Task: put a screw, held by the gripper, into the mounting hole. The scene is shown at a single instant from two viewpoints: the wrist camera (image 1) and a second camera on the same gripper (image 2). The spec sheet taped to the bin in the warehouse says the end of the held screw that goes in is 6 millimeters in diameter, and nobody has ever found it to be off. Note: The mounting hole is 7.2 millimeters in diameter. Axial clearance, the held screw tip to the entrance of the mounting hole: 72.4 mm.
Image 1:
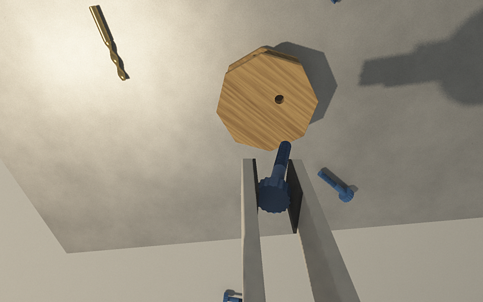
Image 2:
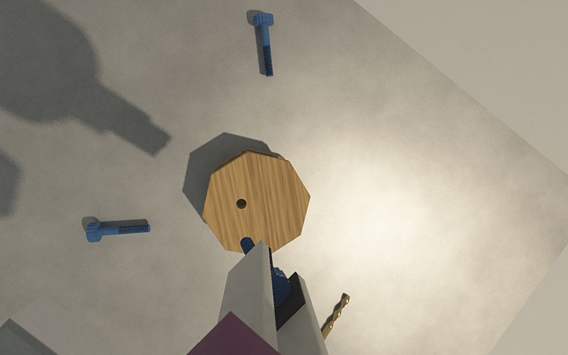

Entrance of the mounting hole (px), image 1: (279, 99)
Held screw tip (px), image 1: (285, 145)
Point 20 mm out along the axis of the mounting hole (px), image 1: (281, 109)
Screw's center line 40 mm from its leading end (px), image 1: (272, 197)
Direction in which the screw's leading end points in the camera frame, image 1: [0.26, -0.53, 0.81]
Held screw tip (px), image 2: (246, 242)
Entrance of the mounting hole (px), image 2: (241, 203)
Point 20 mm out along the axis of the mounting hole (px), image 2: (241, 211)
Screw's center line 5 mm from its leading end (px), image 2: (248, 246)
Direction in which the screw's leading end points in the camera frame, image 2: [-0.33, -0.24, 0.91]
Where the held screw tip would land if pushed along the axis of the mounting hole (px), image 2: (242, 205)
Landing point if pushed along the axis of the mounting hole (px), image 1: (277, 99)

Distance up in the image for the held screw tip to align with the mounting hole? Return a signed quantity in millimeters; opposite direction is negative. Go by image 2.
1

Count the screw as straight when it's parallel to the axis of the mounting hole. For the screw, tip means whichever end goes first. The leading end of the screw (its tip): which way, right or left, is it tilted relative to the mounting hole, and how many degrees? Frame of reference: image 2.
Left, 11°

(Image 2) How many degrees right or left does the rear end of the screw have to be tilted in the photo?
11° left.

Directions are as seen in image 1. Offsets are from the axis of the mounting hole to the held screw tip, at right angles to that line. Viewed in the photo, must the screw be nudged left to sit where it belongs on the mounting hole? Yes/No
No

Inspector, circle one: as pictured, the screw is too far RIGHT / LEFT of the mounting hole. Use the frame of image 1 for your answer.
Left
